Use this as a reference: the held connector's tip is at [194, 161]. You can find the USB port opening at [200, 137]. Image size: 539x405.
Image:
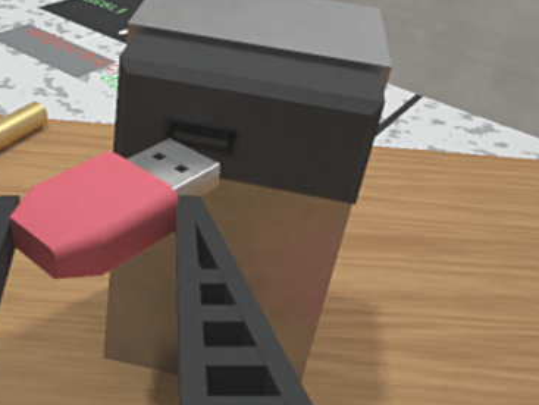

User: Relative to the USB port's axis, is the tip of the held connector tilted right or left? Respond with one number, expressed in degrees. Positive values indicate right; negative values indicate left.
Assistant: +33
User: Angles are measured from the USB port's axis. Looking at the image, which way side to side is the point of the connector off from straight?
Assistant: Right
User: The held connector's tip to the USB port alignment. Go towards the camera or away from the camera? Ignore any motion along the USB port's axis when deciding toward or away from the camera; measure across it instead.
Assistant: towards
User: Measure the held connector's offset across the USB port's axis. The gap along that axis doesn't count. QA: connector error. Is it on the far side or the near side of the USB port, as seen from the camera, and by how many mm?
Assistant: Far side, 1.1 mm
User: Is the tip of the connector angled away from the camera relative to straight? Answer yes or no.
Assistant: no
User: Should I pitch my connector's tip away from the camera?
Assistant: Yes.
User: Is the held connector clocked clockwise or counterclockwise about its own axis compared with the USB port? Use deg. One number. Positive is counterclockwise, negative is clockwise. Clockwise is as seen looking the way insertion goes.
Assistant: +6
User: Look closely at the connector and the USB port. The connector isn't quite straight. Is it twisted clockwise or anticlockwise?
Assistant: anticlockwise
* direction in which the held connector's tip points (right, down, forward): [0.72, -0.36, 0.59]
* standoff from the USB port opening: 6.4 mm
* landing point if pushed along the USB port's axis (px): [199, 143]
